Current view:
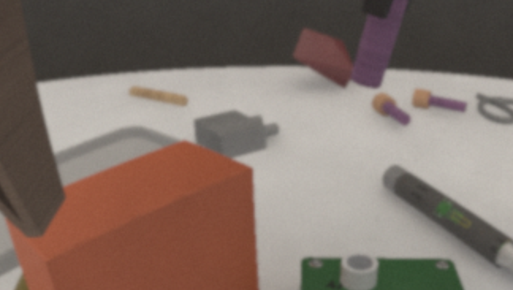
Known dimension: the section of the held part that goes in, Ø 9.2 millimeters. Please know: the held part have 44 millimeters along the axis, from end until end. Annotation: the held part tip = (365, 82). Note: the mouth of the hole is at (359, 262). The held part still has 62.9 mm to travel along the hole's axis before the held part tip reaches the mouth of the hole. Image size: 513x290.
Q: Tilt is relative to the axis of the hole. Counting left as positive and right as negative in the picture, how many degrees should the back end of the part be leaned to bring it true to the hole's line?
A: 12°

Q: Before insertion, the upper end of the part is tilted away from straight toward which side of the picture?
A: Right

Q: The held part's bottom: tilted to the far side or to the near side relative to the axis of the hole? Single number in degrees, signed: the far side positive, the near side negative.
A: 4

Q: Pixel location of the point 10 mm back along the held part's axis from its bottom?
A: (375, 50)

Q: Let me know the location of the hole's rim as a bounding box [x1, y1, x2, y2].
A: [346, 254, 373, 270]

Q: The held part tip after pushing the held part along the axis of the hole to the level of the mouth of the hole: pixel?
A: (353, 260)
